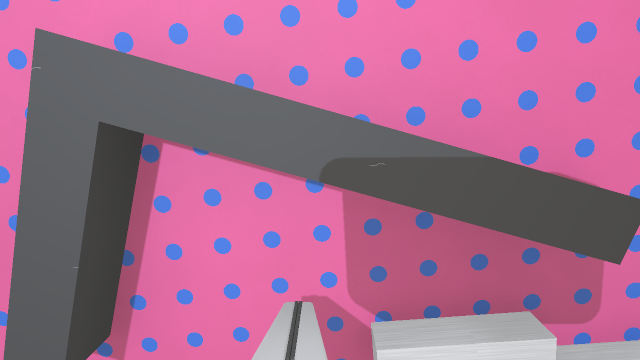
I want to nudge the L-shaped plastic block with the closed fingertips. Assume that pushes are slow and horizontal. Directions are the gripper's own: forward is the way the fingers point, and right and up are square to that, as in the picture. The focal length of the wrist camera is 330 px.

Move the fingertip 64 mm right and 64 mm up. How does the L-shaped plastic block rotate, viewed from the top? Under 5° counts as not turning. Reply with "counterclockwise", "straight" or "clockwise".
counterclockwise

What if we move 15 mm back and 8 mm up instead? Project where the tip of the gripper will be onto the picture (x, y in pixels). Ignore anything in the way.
(293, 312)

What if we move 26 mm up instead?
(297, 229)

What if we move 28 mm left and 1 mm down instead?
(211, 311)

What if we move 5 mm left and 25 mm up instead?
(278, 232)

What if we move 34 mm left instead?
(193, 307)
